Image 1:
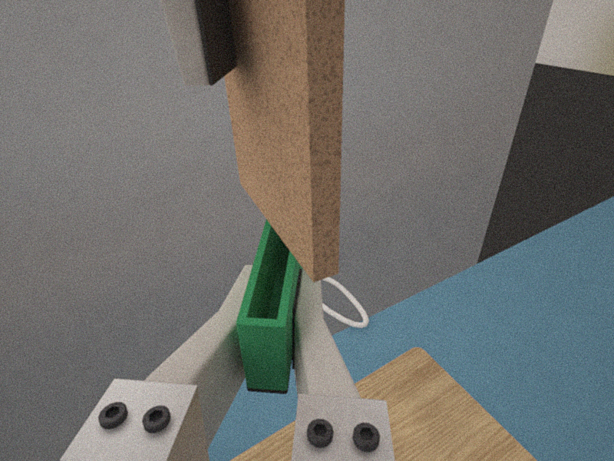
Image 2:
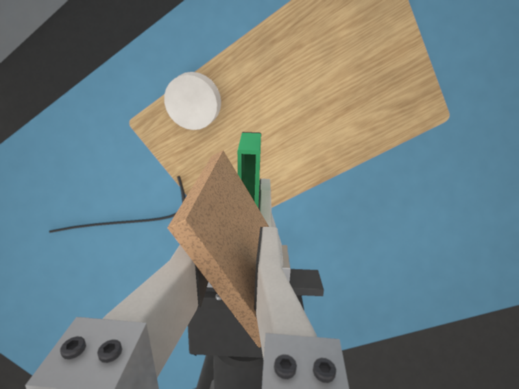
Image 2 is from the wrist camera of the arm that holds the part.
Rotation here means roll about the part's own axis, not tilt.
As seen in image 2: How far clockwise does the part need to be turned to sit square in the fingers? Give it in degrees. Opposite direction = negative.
30
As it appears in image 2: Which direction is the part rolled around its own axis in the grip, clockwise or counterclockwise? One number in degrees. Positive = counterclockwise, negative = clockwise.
30
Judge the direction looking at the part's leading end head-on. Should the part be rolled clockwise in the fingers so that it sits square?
no
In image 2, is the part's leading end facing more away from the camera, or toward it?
away
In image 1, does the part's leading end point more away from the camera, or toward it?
away
